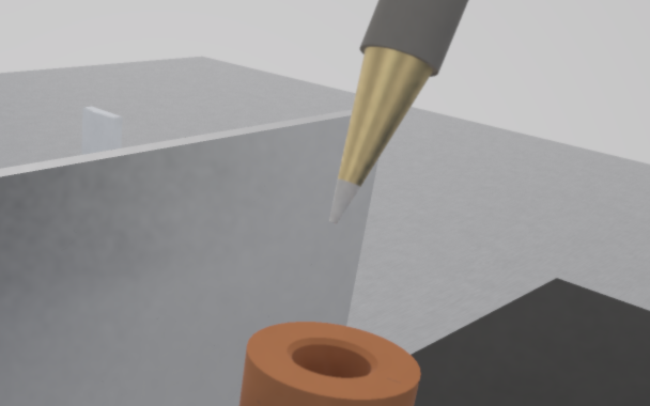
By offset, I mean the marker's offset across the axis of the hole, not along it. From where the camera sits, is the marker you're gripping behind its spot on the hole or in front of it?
In front
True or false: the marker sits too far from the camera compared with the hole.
False
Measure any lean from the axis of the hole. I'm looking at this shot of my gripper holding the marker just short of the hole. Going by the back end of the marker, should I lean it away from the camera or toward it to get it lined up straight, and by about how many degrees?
Toward the camera, 18°
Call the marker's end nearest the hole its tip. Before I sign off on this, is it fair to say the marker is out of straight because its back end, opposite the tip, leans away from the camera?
Yes
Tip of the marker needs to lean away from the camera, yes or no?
Yes
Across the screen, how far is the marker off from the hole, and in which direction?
3.0 mm to the left
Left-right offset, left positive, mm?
3.0 mm
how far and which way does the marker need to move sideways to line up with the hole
3.0 mm right
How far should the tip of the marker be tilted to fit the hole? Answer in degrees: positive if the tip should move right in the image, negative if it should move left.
+13°
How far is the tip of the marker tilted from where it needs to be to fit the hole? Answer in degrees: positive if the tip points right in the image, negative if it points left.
-13°
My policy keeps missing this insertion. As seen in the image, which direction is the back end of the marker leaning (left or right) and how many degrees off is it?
Right, 13 degrees
